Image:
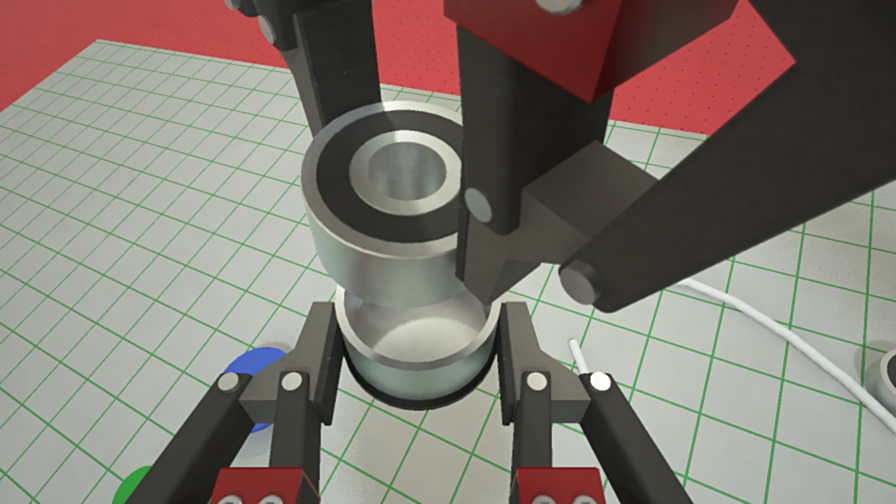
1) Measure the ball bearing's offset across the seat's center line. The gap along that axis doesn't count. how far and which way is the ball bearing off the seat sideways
2 mm left
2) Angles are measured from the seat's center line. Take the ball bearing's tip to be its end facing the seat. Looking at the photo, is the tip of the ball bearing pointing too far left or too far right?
It's pointing too far left.
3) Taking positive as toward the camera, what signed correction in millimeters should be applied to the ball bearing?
-1 mm
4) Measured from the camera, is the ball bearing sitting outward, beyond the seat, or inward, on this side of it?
Inward
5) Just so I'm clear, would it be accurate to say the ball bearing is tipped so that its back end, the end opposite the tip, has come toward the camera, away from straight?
Yes
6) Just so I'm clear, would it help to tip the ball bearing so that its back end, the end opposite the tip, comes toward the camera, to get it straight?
No
